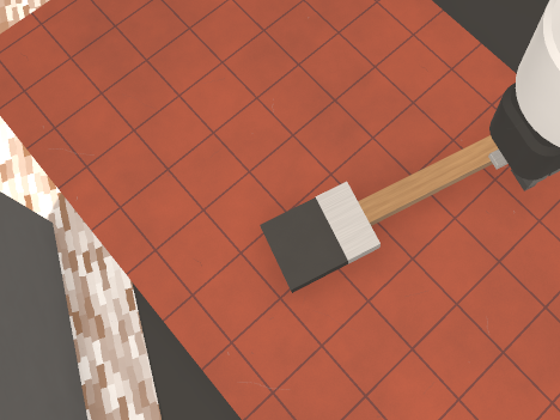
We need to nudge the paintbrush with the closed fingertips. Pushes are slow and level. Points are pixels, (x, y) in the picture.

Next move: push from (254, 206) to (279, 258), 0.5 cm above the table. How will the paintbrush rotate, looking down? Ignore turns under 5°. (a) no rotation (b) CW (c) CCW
c

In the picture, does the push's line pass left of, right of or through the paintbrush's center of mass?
Left of it

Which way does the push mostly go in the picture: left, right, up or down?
down
